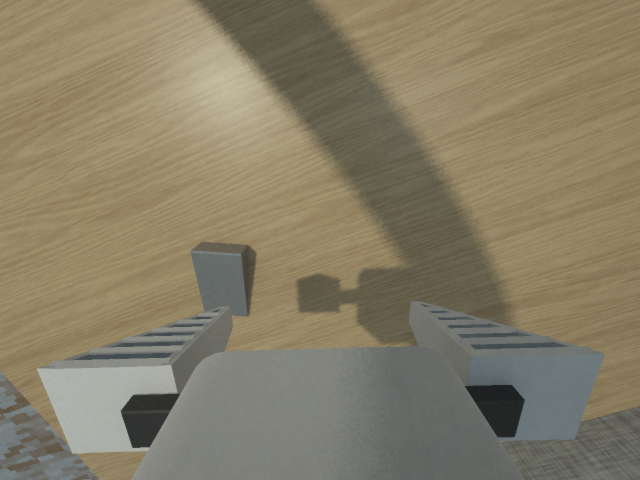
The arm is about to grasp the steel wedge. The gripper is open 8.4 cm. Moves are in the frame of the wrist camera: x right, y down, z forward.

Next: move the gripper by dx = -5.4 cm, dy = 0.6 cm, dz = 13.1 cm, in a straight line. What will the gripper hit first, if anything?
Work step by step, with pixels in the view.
Path of the gripper's tip: (320, 314) to (264, 282)
Height above the table: 12.7 cm to 0.3 cm
After 12.7 cm, a finger hits the steel wedge at (220, 279).
Answer: The steel wedge
